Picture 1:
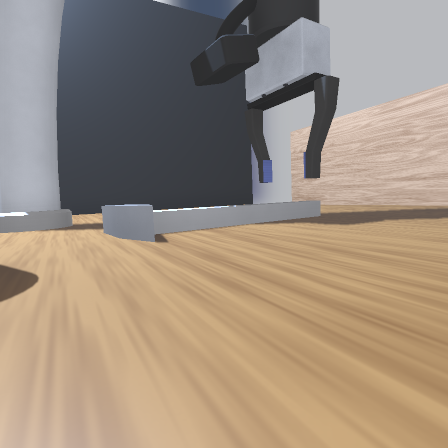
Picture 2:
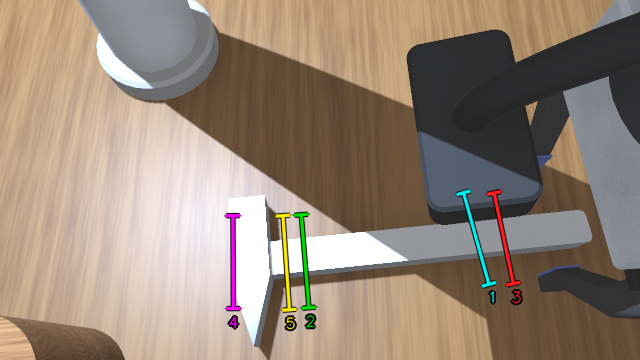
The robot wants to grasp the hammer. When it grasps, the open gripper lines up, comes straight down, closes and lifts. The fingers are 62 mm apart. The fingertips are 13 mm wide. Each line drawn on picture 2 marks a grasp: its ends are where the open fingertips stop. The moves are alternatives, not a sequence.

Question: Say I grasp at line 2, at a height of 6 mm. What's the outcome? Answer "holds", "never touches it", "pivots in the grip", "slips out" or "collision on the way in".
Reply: holds

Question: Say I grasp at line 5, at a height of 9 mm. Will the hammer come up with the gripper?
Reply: Yes.

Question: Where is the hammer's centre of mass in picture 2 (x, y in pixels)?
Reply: (274, 255)
